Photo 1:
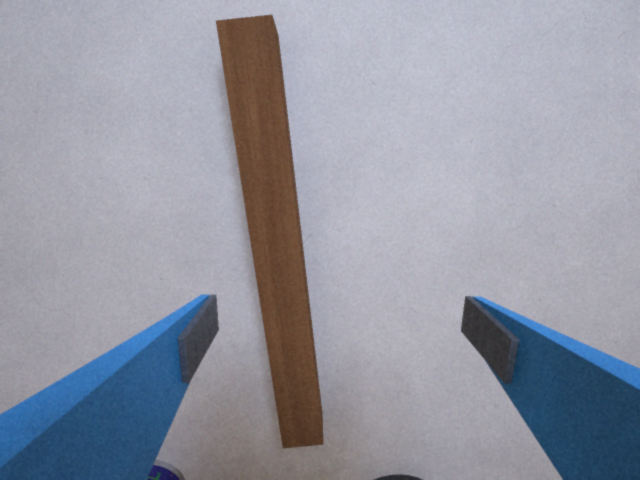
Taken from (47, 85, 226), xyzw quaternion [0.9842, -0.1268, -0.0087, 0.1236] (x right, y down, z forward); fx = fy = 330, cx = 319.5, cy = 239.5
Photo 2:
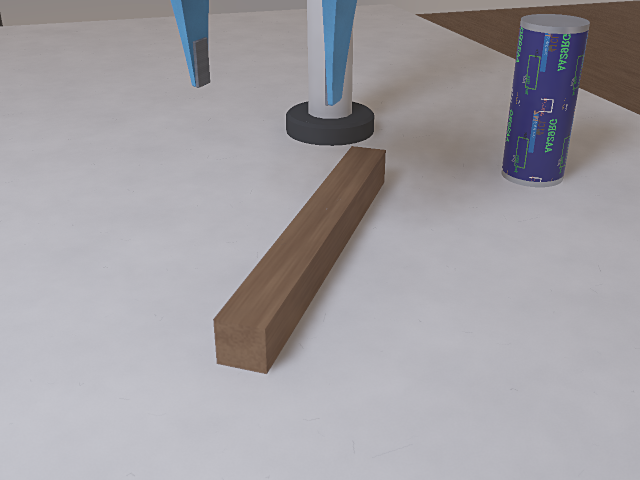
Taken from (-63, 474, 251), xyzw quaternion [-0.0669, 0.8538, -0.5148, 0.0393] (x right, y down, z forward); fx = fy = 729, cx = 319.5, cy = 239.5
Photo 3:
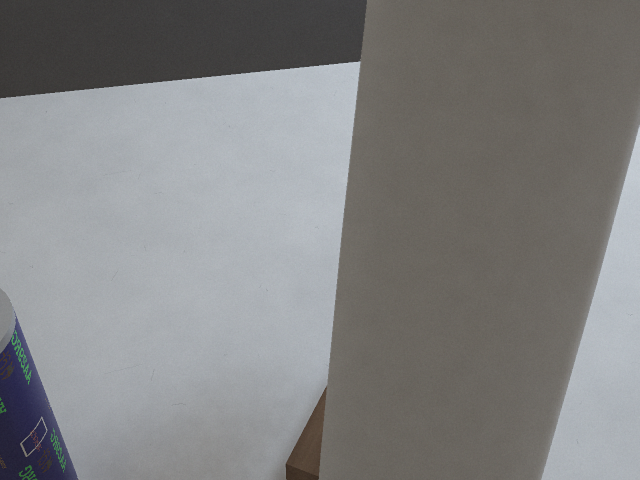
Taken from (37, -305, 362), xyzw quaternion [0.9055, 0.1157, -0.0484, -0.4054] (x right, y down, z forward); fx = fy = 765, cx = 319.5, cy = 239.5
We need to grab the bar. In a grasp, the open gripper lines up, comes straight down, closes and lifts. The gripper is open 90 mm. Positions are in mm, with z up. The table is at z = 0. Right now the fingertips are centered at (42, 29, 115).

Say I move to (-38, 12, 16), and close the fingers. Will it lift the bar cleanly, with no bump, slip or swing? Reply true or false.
false

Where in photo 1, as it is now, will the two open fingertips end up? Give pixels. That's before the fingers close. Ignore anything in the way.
(156, 295) and (288, 296)

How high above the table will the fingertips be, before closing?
16 mm
